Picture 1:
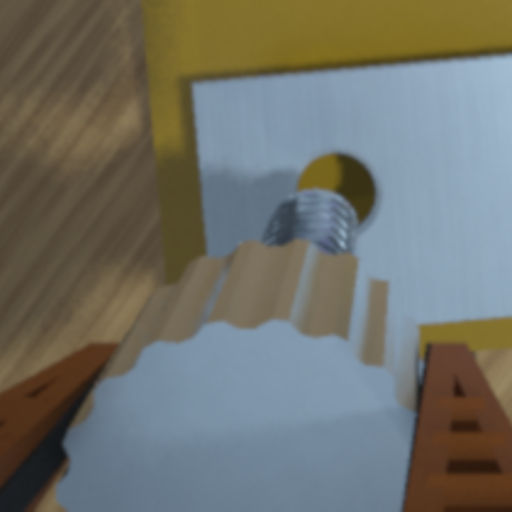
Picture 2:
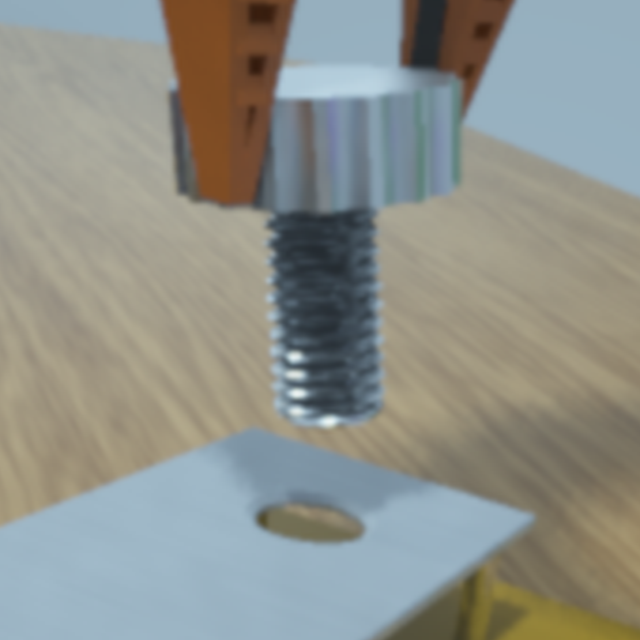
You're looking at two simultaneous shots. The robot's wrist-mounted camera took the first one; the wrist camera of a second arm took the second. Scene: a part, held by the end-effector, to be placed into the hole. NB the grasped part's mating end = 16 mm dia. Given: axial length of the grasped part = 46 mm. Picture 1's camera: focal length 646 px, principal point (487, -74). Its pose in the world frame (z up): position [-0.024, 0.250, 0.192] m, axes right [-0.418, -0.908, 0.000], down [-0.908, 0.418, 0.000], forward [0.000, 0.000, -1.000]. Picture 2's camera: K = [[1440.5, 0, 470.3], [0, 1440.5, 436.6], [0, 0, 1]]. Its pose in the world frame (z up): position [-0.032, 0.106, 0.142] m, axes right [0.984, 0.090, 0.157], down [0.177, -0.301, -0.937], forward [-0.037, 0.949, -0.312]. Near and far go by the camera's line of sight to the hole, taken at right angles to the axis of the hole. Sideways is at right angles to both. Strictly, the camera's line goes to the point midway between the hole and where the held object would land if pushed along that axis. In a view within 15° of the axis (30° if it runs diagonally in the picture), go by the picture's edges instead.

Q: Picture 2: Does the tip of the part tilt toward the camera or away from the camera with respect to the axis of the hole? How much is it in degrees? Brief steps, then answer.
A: If it were straight, the part would be seen about 72° from end-on
It's seen about 71° from end-on
Its back end leans 72 - 71 = 1° toward the camera, so its tip points away from the camera
=> Away, 1 deg

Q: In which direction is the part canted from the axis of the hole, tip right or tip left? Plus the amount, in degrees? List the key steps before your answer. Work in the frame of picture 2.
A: Tip at (330, 410)
30 mm back along its center line: (320, 201)
If it were straight, that would be at (358, 203)
The difference has a component of 37.4 px left
At about 7.4 px/mm, that's 37.4 / 7.4 = 5.1 mm
Its back end leans asin(5.1 / 30) = 10° that way, so its tip points right
=> Right, 10 deg

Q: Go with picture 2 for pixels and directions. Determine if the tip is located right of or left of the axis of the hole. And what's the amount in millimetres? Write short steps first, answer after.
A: Tip at (330, 410), hole at (311, 516)
Gap along the axis ≈ 16.9 mm
Pushed straight in, it lands at (315, 519)
Its miss has a component of 4.9 px right
Scale that way ≈ 6.85 px/mm
Offset = 4.9 / 6.85 = 0.7 mm
=> Right, 0.7 mm

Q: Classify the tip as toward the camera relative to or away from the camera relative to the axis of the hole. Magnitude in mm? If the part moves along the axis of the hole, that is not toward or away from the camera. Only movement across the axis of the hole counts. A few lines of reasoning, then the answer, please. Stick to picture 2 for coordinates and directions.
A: Picture 2: tip at (330, 410), hole at (311, 516)
Picture 1: tip at (313, 228), hole at (334, 195)
Let g be the gap along the axis, d the offset away from picture 2's camera, and s the offset to the right in picture 2
s ≈ 0.7 mm
In picture 2 it looks 15.3 mm out along the axis: 0.93 g + 0.38 d = 15.3
In picture 1 it looks 6.4 mm out along the axis: 0.43 g + 0.8 d - 0.41 s = 6.4
Solving: g = 16.7 mm, d = -0.6 mm
=> Toward, 0.6 mm
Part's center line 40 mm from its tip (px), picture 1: (260, 431)
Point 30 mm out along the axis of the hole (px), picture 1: (289, 274)
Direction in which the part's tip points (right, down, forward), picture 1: [-0.11, -0.13, 0.99]
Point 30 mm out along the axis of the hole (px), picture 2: (337, 320)
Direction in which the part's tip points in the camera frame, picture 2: [0.01, 0.94, 0.34]
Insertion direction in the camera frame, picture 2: [-0.16, 0.94, 0.31]
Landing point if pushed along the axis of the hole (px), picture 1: (336, 190)
